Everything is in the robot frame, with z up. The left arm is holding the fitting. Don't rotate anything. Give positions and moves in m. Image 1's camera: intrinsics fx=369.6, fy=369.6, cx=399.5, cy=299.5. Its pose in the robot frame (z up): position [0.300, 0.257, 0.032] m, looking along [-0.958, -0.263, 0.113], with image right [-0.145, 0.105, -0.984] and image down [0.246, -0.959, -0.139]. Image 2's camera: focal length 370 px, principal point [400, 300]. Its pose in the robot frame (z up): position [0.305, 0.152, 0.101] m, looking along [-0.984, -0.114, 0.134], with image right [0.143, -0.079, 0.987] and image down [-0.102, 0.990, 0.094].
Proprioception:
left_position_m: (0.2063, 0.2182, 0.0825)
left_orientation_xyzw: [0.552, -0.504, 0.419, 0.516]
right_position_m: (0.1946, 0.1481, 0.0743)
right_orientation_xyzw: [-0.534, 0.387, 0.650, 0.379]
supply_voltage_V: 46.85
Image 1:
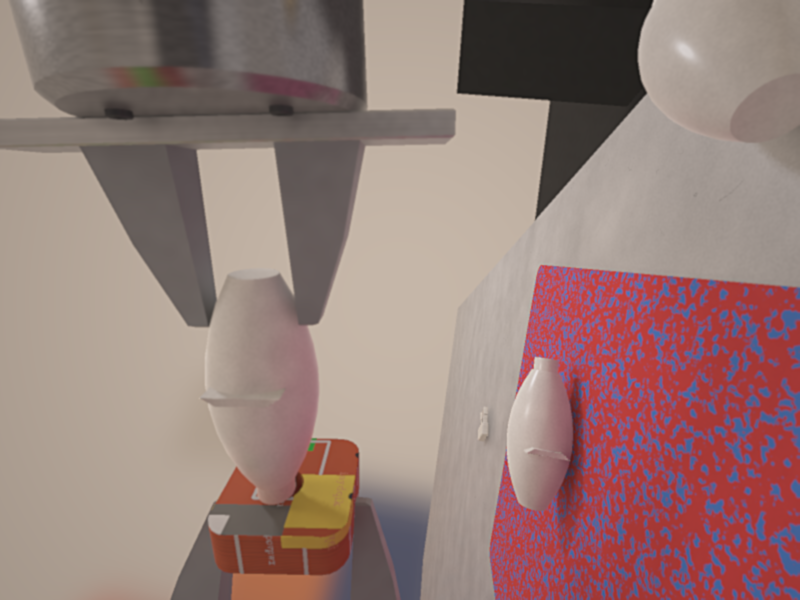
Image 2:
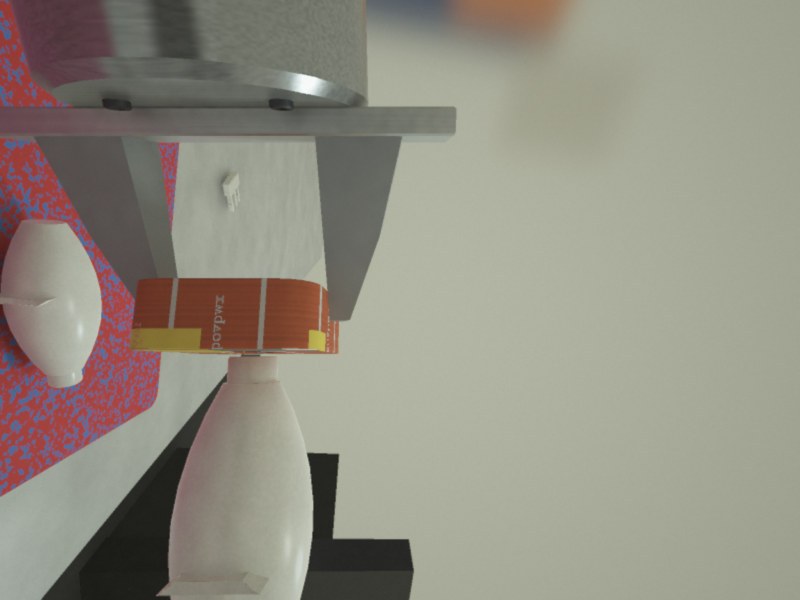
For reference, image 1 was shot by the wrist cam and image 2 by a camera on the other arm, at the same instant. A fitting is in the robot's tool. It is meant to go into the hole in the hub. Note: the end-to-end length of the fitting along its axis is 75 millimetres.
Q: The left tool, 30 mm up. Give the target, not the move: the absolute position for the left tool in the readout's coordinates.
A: (0.2063, 0.2182, 0.1125)
